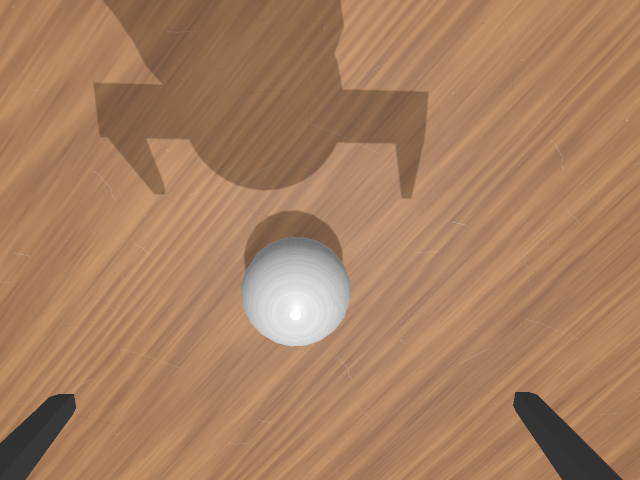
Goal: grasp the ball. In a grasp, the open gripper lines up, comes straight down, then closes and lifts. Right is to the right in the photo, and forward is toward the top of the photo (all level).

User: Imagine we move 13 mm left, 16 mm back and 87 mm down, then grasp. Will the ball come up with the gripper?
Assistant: Yes

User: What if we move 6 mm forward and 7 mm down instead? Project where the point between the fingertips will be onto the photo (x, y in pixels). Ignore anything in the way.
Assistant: (299, 360)

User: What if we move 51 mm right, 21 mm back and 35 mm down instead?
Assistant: (451, 384)
